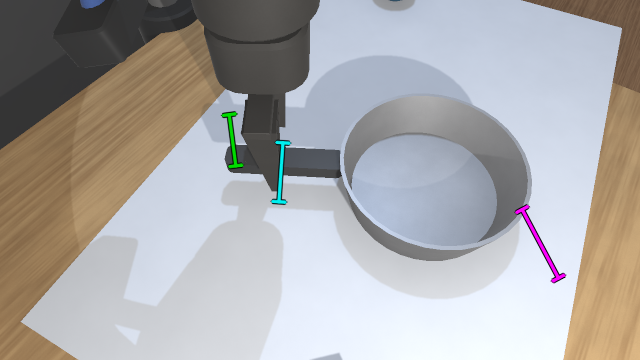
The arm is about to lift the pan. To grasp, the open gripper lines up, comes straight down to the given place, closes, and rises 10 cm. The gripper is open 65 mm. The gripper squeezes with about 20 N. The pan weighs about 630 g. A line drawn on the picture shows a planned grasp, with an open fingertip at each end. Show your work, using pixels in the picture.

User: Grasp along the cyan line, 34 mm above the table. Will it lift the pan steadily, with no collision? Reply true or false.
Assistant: Open fingertips: [278, 201] and [282, 142]
Way in: clear.
The fingers overlap it by 11 mm from their tips.
Width at the pads: 21 mm
Once gripped, the pads press on it head-on.
Weight: about 630 g
Center of mass: [419, 181], 132 mm horizontally from the middle of where it's gripped
That's more twist than the pads can resist.
Answer: false
